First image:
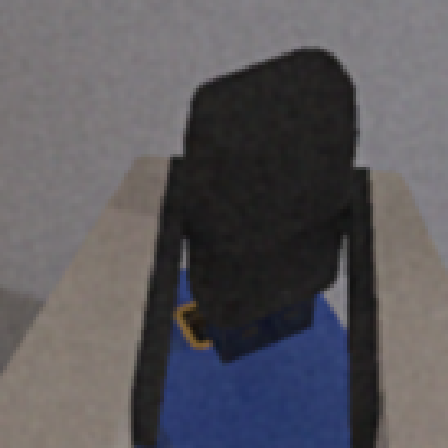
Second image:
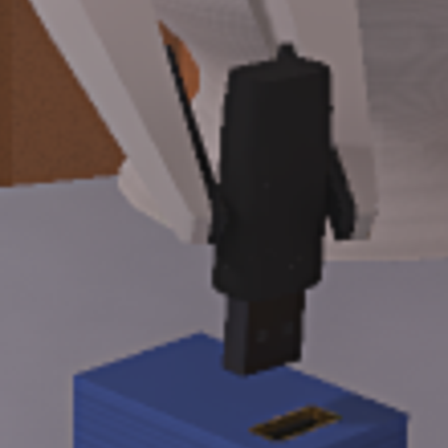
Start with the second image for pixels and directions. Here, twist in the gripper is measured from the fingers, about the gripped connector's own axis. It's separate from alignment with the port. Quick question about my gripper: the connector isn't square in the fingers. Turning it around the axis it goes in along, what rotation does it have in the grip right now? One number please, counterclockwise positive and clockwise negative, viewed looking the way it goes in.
30°
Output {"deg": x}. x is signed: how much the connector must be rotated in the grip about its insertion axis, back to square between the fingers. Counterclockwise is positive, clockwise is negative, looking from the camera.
{"deg": -30}
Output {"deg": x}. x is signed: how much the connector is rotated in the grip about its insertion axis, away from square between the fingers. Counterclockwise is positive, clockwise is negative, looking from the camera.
{"deg": 30}
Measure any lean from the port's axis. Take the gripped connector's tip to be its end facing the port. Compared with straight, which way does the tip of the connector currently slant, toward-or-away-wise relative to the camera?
Toward the camera
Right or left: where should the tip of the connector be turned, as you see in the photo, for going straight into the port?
right
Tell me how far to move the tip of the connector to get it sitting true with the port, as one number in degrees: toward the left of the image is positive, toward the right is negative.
-2°
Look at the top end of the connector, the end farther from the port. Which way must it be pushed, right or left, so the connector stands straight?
Left
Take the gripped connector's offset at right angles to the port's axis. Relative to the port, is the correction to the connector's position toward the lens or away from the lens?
Toward the lens
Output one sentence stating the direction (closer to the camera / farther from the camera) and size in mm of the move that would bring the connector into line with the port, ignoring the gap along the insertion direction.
Move it 5.6 mm closer to the camera.
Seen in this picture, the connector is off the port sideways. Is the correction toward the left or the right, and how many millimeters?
Toward the right, 5.0 mm
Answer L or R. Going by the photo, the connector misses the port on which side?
L
